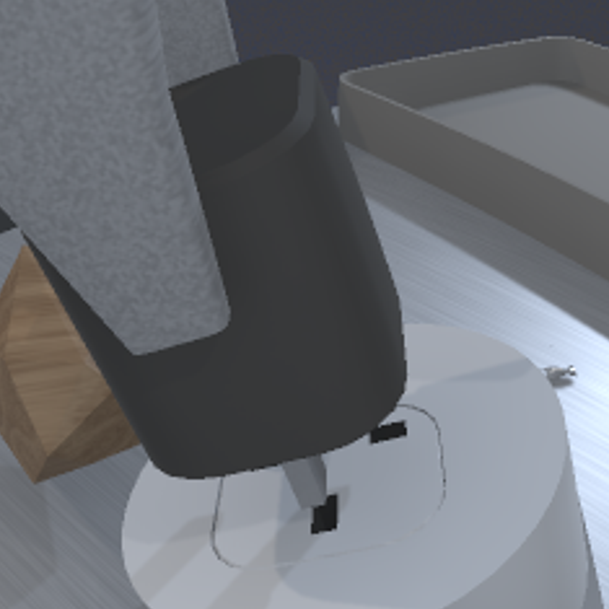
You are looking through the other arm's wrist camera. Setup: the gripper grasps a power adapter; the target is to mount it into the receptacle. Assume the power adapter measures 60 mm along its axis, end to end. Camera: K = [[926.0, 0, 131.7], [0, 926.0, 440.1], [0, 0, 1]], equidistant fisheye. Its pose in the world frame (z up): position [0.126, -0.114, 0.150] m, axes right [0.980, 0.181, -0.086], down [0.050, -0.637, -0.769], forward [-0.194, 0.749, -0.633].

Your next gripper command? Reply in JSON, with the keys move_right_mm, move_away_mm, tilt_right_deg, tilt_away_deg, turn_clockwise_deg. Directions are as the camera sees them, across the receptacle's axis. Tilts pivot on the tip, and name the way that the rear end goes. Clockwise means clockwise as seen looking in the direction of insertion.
{"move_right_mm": 0.0, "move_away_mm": 0.0, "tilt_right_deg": 0, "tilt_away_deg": 0, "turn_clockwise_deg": 0}

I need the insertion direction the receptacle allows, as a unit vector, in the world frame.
[0.35, 0.00, -0.94]

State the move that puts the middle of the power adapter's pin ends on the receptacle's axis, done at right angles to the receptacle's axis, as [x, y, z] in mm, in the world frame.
[0.0, 0.0, 0.0]
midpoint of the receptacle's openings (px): (326, 482)
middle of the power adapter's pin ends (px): (316, 460)
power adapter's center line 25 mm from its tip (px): (264, 339)
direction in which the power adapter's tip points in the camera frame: [0.42, 0.73, 0.53]
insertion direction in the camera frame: [0.42, 0.74, 0.53]
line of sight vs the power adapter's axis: 52°
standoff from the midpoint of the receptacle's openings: 5 mm
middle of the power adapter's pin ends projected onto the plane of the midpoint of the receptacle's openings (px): (326, 482)
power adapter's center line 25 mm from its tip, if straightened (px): (264, 338)
